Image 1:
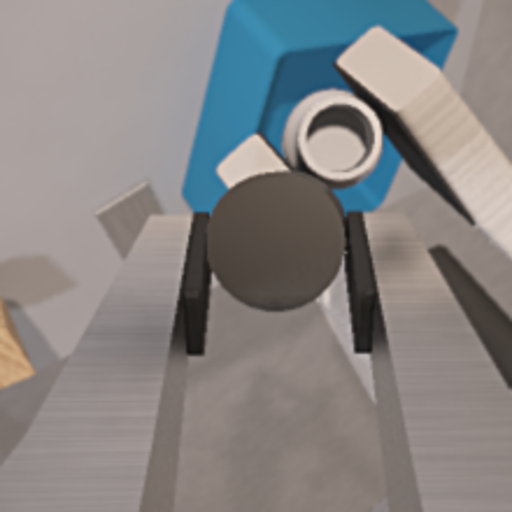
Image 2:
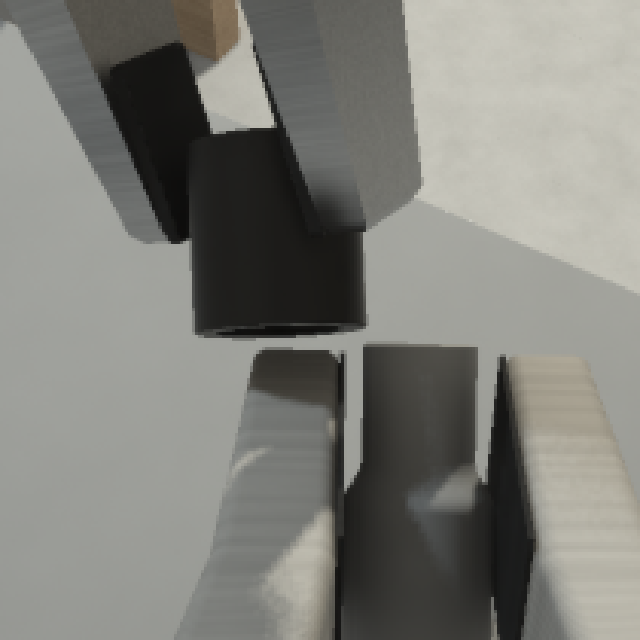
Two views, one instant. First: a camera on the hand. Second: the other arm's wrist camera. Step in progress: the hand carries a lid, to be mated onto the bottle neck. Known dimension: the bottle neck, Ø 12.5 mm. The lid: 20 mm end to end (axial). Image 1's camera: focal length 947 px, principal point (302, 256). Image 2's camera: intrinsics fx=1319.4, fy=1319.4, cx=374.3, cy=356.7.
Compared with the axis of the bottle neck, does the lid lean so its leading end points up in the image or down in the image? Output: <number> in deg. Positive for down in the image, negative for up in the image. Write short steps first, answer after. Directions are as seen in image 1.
Leading end at (287, 231)
10 mm back along its center line: (281, 236)
If it were straight, that would be at (288, 236)
The difference has a component of 0.3 px up in the image
At about 7.19 px/mm, that's 0.3 / 7.19 = 0.0 mm
Its back end leans asin(0.0 / 10) = 0° that way
Answer: 0

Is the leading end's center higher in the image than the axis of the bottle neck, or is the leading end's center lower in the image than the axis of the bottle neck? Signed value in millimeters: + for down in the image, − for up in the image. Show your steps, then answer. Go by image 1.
Leading end at (287, 231), bottle neck at (340, 138)
Gap along the axis ≈ 1.0 mm
Pushed straight on, it lands at (287, 230)
Its miss has a component of 92.6 px down in the image
Scale that way ≈ 6.71 px/mm
Offset = 92.6 / 6.71 = 13.8 mm
Answer: 13.8

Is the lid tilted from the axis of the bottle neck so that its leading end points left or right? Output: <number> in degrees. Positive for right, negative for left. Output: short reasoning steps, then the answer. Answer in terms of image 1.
Leading end at (287, 231)
10 mm back along its center line: (281, 236)
If it were straight, that would be at (288, 236)
The difference has a component of 6.7 px left
At about 7.22 px/mm, that's 6.7 / 7.22 = 0.9 mm
Its back end leans asin(0.9 / 10) = 5° that way, so its leading end points right
Answer: 5
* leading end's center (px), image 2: (280, 331)
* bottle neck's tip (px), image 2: (420, 344)
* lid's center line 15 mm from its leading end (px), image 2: (274, 189)
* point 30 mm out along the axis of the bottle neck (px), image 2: (426, 68)
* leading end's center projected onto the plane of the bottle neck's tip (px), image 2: (280, 340)

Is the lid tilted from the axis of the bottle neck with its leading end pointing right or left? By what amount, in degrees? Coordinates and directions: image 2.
right, 4°
